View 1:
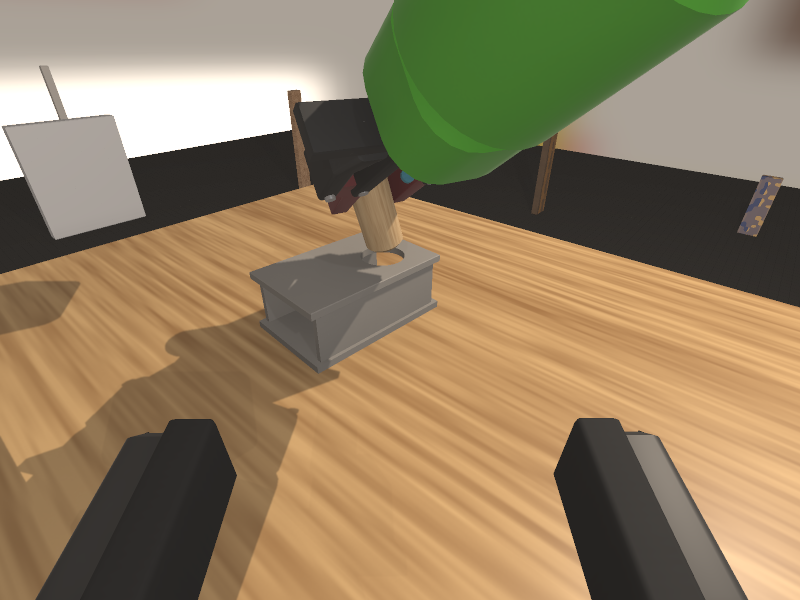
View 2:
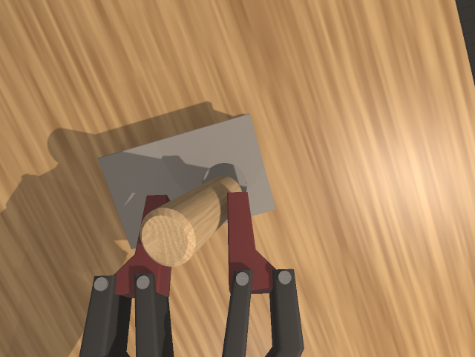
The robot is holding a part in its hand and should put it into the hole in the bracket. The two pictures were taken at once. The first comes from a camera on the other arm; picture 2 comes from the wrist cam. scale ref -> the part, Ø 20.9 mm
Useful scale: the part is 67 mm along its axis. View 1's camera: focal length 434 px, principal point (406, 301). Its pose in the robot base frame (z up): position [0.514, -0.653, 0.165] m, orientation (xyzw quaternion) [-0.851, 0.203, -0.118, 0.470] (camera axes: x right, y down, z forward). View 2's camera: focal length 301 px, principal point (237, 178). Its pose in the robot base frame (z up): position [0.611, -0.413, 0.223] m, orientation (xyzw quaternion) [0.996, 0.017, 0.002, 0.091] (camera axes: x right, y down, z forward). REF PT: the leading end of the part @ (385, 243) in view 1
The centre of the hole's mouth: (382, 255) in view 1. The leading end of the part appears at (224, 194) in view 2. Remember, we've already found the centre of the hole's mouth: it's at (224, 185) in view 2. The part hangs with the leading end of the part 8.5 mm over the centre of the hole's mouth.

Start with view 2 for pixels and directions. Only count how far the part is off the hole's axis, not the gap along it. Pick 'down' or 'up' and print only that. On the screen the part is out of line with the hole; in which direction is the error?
down
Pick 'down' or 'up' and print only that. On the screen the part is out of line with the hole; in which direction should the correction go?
up
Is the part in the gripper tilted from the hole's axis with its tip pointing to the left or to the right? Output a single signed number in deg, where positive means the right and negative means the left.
15
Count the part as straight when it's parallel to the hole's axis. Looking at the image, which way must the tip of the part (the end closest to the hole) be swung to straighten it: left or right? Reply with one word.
left
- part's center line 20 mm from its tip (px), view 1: (375, 212)
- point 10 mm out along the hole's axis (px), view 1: (382, 239)
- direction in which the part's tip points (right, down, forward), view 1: [0.22, 0.75, 0.62]
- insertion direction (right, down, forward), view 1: [-0.01, 0.85, 0.53]
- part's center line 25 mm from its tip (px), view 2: (208, 206)
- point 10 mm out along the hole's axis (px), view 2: (223, 188)
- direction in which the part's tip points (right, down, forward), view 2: [0.26, -0.18, 0.95]
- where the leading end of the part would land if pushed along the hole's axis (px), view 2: (225, 190)
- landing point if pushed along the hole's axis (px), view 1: (385, 257)
